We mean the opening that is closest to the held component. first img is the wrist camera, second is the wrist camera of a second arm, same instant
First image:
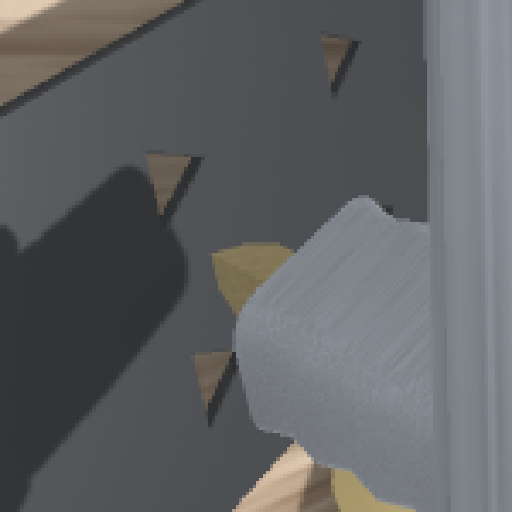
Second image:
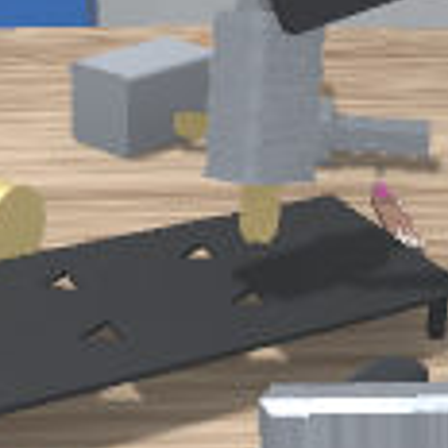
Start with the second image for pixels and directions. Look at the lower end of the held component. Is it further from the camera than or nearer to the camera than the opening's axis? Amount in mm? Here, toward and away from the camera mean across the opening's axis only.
Further, 9 mm
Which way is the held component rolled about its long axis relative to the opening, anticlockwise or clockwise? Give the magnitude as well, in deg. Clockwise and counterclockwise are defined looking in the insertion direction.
Anticlockwise, 12 deg
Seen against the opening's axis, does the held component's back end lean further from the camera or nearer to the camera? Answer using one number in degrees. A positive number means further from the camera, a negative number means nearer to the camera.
15
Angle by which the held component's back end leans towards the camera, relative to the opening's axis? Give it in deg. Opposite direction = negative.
-15
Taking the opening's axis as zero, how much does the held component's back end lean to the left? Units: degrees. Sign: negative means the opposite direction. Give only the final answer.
-2
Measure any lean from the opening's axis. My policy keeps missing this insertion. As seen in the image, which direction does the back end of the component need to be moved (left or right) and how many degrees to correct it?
Left, 2 degrees
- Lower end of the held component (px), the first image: (224, 262)
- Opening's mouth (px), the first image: (172, 180)
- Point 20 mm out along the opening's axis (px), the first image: (303, 192)
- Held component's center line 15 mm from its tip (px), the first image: (317, 311)
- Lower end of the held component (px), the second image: (256, 241)
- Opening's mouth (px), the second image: (251, 296)
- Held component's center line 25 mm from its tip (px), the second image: (262, 136)
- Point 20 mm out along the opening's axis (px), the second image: (252, 218)
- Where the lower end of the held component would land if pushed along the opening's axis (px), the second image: (255, 279)
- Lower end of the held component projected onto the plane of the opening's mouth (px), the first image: (157, 254)
